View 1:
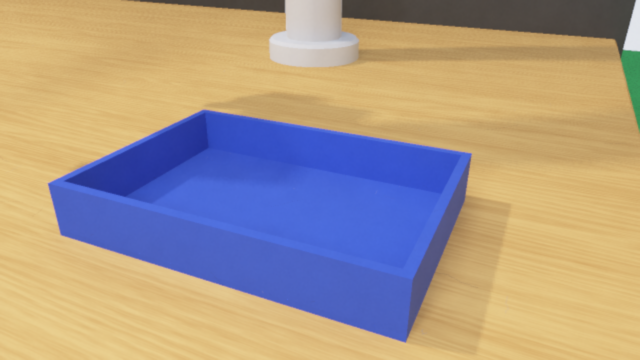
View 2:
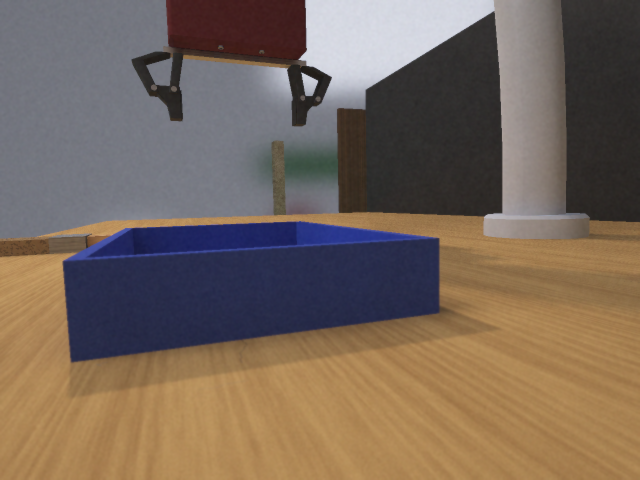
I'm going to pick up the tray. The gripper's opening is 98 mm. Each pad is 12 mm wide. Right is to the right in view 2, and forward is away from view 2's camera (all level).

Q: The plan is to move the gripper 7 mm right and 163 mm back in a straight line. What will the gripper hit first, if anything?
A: Nothing
